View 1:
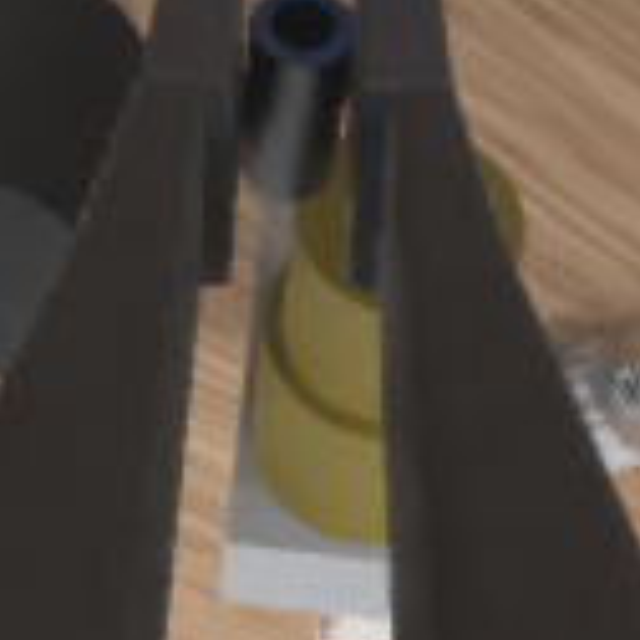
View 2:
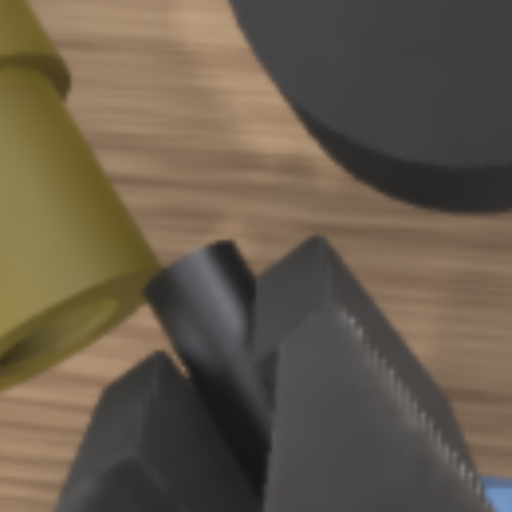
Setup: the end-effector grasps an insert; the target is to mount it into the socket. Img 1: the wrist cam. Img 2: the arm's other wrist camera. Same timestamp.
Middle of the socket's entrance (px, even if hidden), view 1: (410, 217)
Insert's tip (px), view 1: (286, 161)
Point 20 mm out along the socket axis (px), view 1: (437, 90)
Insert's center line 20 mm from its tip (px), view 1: (301, 38)
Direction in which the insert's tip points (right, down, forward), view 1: [-0.05, 0.60, 0.80]
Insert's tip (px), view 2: (188, 268)
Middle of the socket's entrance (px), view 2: (53, 338)
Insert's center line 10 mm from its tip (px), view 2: (243, 363)
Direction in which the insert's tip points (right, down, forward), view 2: [-0.51, -0.83, 0.25]
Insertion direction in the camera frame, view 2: [-0.52, -0.82, 0.21]
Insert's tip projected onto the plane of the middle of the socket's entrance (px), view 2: (186, 265)
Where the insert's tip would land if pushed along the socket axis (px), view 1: (285, 163)
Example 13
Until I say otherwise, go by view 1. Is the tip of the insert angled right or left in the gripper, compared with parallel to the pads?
Left
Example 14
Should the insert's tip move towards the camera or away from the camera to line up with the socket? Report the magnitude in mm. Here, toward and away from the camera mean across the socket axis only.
Towards, 3.9 mm
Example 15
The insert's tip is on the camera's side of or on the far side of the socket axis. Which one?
Far side
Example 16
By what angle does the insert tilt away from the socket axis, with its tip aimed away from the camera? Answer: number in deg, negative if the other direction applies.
2
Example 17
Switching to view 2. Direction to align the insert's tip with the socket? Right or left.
Left
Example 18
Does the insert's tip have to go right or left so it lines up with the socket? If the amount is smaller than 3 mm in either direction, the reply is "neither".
Left
